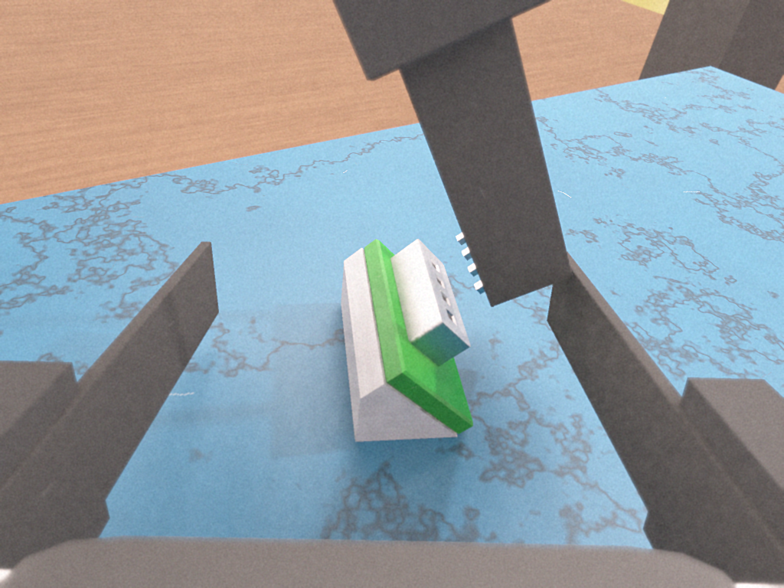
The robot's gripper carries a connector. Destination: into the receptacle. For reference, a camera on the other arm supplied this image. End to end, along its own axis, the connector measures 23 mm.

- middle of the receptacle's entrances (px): (442, 289)

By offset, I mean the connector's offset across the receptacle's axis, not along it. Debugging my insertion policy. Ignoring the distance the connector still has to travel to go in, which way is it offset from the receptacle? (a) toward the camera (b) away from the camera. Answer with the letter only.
b

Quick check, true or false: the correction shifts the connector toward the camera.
True
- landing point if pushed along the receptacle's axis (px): (440, 282)
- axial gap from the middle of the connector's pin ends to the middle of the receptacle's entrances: 10.2 mm

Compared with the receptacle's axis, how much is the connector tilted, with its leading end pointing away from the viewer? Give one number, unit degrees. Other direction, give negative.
-2

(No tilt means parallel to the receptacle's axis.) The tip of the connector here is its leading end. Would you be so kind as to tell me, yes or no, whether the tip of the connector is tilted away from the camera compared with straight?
No
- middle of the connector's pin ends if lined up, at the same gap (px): (470, 271)
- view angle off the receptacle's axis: 75°
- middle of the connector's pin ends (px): (467, 263)
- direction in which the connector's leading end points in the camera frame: [-0.80, 0.52, 0.30]

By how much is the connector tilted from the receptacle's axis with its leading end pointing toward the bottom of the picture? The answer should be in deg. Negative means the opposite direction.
-2

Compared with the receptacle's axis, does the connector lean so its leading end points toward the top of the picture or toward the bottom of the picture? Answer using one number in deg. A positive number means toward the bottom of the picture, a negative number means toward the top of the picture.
-2
